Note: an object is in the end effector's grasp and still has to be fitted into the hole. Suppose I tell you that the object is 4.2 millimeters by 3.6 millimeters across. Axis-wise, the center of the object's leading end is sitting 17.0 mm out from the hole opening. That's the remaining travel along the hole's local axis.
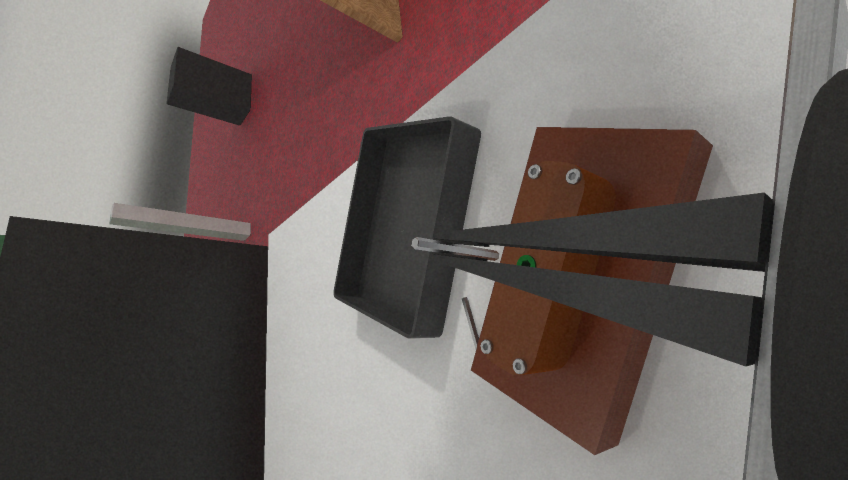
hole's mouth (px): [525, 265]
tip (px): [495, 255]
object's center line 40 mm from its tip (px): [419, 243]
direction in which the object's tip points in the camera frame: [0.76, 0.13, 0.64]
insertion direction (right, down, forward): [0.76, 0.13, 0.64]
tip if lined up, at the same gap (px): [499, 262]
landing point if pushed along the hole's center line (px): [521, 259]
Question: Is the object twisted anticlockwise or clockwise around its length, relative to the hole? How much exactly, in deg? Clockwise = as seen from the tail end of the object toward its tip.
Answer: Can't tell exactly from this view: probably between 11° clockwise and 18° anticlockwise. I'd look again from closer, or from another side.
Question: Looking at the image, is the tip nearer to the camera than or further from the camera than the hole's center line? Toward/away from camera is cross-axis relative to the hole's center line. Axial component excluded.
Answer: further
